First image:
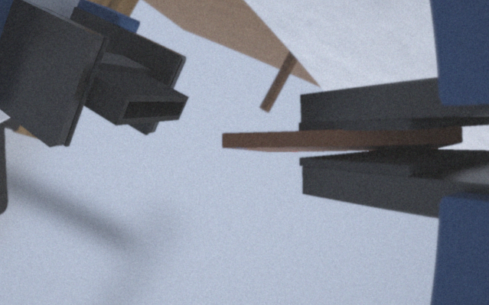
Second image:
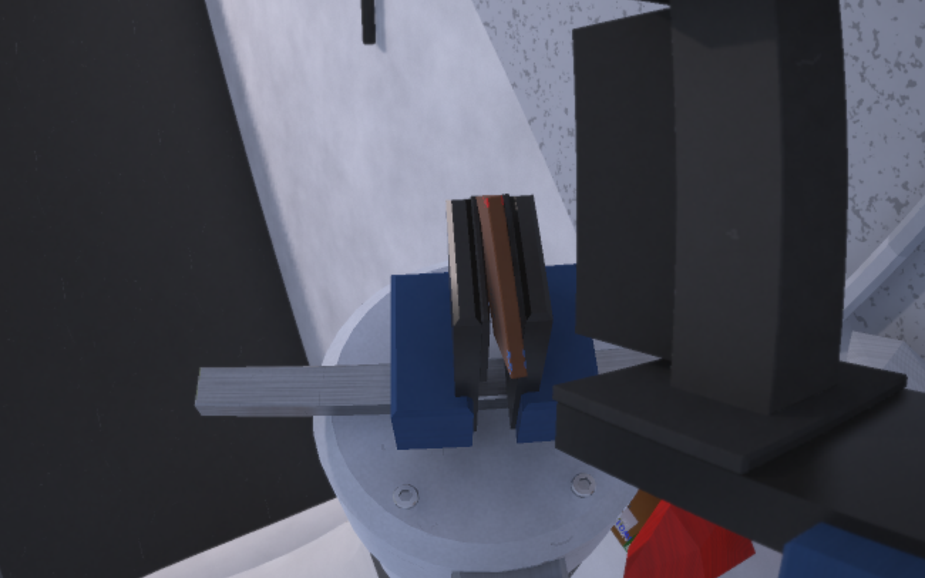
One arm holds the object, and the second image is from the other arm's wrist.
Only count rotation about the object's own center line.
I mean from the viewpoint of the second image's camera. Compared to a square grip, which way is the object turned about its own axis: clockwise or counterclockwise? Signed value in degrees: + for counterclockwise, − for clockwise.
5.4

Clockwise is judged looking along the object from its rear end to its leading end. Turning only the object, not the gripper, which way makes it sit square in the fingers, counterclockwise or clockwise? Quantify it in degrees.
Counterclockwise, 5.4°

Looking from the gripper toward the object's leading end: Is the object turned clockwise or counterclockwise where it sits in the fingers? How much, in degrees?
Clockwise, 5.4°
